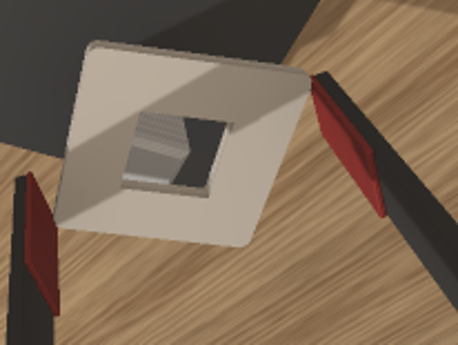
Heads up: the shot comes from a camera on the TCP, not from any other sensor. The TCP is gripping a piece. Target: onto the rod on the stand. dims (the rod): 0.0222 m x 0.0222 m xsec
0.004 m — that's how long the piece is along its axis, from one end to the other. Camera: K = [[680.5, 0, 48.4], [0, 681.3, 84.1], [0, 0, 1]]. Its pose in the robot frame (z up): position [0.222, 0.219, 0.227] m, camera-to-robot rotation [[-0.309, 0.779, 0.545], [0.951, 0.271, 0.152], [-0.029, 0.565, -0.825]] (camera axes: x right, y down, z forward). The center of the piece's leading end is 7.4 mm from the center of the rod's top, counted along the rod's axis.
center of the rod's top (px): [139, 174]
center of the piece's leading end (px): [172, 147]
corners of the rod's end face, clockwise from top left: [121, 142], [181, 159], [156, 203], [98, 188]
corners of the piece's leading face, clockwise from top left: [88, 38], [309, 68], [243, 237], [51, 216]
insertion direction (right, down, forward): [0.03, -0.56, 0.82]
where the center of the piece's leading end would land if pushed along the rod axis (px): [169, 129]

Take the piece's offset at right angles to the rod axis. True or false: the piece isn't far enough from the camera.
True

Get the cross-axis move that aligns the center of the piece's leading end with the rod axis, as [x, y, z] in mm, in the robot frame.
[17.7, -1.5, 0.0]

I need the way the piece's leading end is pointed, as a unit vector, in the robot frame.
[0.10, -0.02, -1.00]

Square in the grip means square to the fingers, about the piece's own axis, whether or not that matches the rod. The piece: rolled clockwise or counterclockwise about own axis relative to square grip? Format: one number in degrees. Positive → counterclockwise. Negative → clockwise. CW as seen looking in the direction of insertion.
-31

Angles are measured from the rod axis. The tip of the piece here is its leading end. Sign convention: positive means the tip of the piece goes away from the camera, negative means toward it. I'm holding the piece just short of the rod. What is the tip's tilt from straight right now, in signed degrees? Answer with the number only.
4

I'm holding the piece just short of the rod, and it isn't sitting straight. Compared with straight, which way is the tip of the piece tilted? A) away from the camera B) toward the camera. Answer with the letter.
A

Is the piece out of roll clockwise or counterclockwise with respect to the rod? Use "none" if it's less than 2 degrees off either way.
counterclockwise

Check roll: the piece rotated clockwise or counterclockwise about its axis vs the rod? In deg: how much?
9 degrees counterclockwise

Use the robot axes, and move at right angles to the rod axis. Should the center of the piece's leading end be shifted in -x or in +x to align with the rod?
+x

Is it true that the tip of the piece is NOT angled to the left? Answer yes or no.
no

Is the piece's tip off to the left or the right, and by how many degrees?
The left, 4°

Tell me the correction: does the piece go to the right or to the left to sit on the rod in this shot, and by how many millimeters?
To the left, 10.1 millimeters
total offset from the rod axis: 1.77 cm
